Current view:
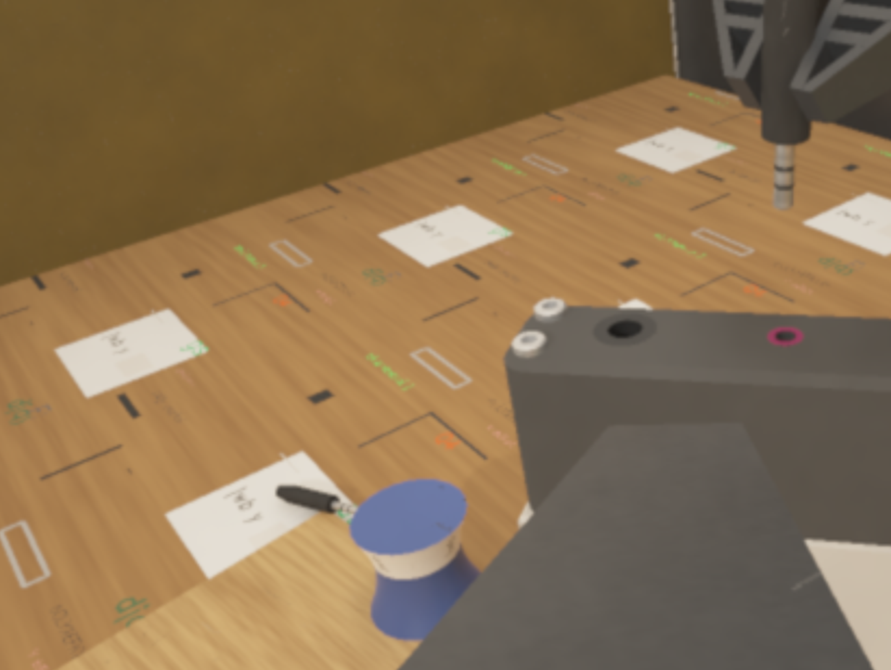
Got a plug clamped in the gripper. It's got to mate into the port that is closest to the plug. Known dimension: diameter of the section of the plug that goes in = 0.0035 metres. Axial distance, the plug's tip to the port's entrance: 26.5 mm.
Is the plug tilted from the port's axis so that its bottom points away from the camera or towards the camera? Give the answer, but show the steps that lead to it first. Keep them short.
If it were straight, the plug would be seen about 66° from end-on
It's seen about 61° from end-on
Its tail end leans 66 - 61 = 5° towards the camera, so its bottom points away from the camera
=> Away
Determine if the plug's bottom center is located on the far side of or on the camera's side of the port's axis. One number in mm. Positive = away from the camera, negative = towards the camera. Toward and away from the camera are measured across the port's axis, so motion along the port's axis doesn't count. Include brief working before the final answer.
Bottom at [782, 207], port at [785, 336]
Gap along the axis ≈ 26.5 mm
Pushed straight in, it lands at [786, 337]
Its miss has a component of 0.7 px towards the camera
Scale that way ≈ 2.77 px/mm
Offset = 0.7 / 2.77 = 0.3 mm
=> -0.3
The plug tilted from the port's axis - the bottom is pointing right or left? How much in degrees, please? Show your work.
Bottom at [782, 207]
30 mm back along its center line: [789, 43]
If it were straight, that would be at [778, 38]
The difference has a component of 10.8 px right
At about 6.25 px/mm, that's 10.8 / 6.25 = 1.7 mm
Its tail end leans asin(1.7 / 30) = 3° that way, so its bottom points left
=> Left, 3°
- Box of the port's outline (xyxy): [774, 330, 796, 342]
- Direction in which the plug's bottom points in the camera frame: [0.01, 0.83, 0.56]
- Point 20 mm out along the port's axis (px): [782, 240]
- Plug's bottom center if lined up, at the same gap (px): [781, 206]
